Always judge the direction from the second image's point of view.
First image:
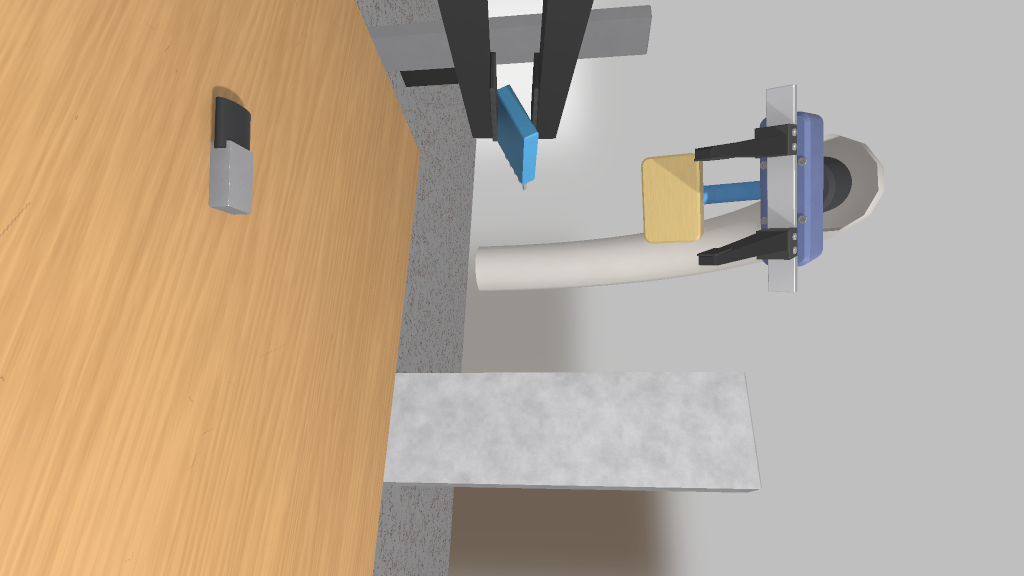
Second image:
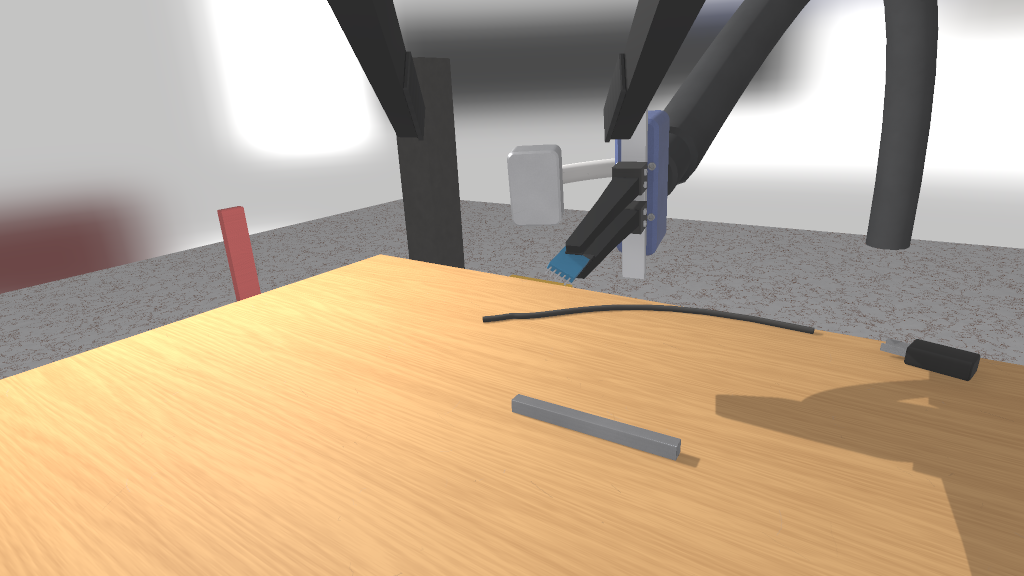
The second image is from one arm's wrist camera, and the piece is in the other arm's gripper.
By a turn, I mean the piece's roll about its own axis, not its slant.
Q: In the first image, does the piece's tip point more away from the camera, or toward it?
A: away
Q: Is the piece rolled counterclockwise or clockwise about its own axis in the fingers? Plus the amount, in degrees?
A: clockwise, 28°
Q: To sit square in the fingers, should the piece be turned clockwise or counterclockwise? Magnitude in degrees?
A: counterclockwise, 28°
